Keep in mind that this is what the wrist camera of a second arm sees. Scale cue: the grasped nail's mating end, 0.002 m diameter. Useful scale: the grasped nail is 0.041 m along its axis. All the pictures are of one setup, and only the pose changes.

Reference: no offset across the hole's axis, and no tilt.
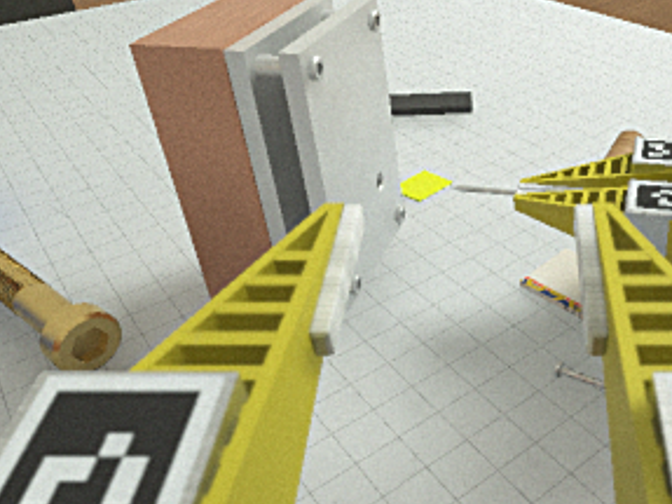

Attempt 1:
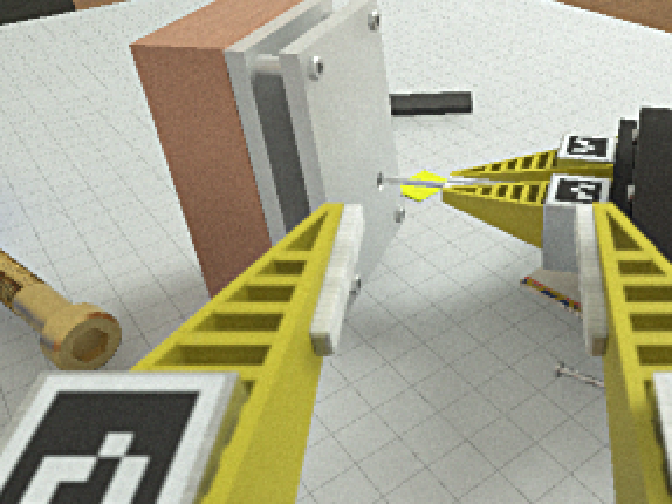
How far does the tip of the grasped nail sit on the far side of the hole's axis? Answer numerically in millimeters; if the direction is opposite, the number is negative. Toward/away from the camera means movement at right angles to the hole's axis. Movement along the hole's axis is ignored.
+0.6

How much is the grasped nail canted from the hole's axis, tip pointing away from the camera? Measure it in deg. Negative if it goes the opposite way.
-2
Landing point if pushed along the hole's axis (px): [380, 179]

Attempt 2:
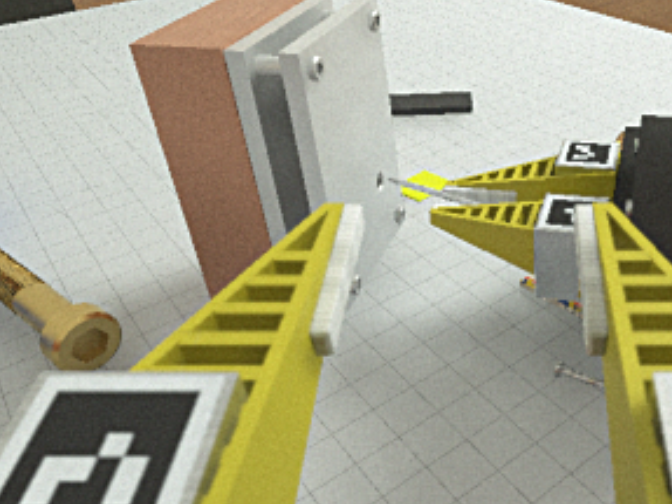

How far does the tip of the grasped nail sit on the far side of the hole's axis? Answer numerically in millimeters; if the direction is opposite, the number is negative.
-0.6

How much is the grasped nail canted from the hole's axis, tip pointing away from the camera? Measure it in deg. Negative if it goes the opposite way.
+17
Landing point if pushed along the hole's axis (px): [379, 177]
